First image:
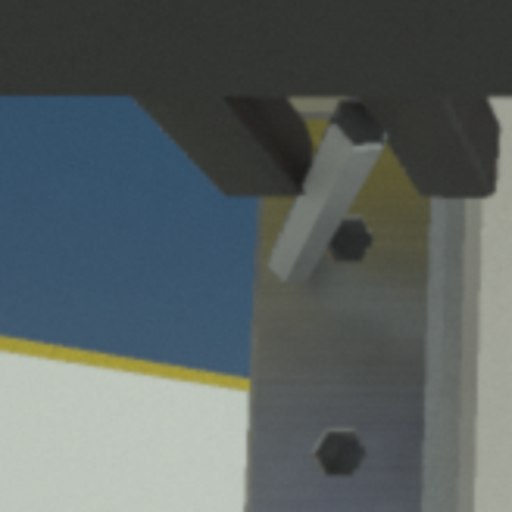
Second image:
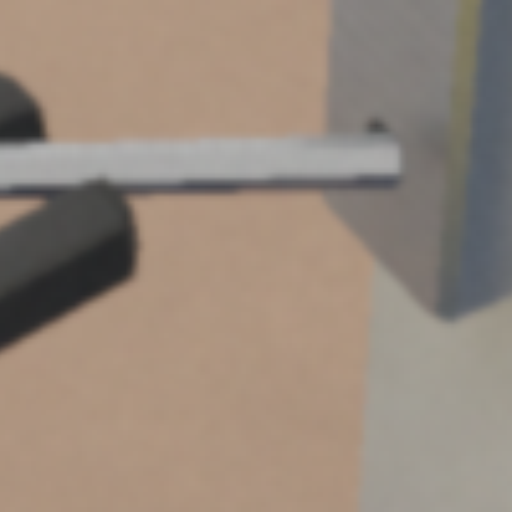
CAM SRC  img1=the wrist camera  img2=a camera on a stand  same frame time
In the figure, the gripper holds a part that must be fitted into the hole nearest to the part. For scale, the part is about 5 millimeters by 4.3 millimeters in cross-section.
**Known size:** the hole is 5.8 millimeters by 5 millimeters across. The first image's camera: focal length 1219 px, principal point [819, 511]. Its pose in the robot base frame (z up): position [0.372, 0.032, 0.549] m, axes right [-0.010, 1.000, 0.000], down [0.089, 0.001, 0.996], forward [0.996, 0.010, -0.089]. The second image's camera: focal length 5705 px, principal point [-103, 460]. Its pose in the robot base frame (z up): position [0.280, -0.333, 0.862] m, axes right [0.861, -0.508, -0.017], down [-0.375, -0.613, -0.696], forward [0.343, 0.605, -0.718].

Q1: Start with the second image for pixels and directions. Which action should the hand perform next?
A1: Swing the part's back end 21° toward the bottom of the picture and 21° nearer to the camera, pivoting on its tip. Twist it 15° clockwise, as seen from its back end. Move the part 2 mm toward the top of the picture and 6 mm further from the camera. Then push it straight in.
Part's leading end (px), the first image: [290, 263]
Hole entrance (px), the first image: [346, 239]
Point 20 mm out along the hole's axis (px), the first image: [270, 176]
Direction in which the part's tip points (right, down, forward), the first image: [-0.50, 0.09, 0.86]
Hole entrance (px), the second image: [383, 146]
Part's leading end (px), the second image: [399, 161]
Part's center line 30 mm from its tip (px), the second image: [69, 170]
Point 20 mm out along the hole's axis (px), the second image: [199, 225]
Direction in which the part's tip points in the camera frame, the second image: [1.00, -0.03, -0.01]
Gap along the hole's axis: 2 mm
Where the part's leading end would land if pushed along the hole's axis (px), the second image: [418, 153]
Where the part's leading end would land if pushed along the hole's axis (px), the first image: [298, 268]
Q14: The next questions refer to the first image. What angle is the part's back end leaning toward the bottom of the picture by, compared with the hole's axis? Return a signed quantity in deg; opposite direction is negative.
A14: -1
